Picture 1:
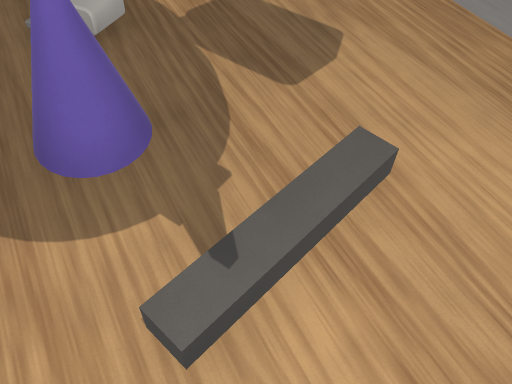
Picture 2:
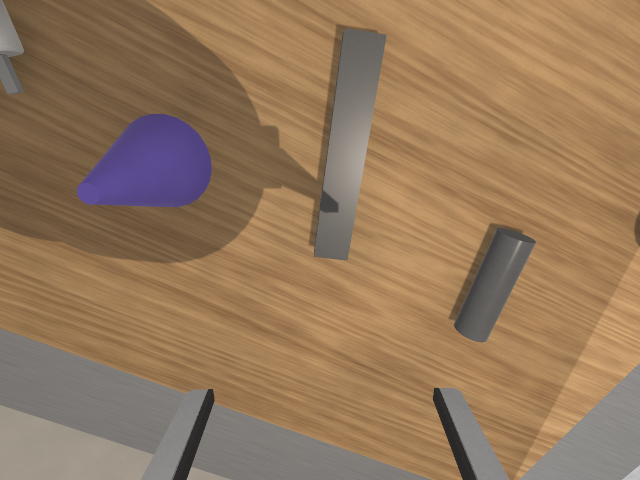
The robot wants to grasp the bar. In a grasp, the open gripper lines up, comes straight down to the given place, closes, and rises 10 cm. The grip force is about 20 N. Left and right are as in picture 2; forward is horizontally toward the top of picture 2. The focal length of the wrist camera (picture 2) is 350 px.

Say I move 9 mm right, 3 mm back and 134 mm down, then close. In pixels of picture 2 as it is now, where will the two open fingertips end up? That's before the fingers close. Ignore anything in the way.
(288, 233) and (384, 233)

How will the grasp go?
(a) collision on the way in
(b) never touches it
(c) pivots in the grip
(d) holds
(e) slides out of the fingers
d

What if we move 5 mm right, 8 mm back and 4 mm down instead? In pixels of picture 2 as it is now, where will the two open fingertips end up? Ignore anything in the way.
(237, 404) and (442, 403)
